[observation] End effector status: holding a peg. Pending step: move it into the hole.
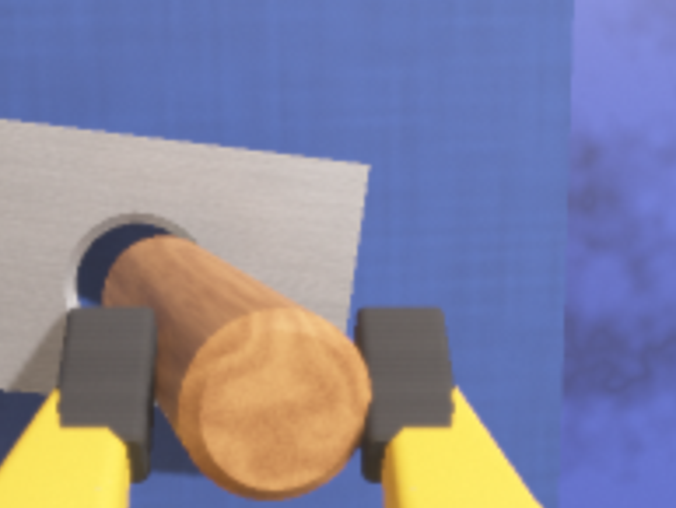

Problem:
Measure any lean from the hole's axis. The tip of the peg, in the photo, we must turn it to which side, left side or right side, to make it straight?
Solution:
right
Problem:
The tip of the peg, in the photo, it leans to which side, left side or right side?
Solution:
left
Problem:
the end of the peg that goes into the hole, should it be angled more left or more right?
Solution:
right
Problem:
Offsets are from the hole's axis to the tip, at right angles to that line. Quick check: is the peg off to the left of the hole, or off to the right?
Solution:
It's off to the right.
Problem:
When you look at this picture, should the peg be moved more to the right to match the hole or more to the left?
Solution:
left
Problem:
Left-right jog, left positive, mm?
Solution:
4.6 mm
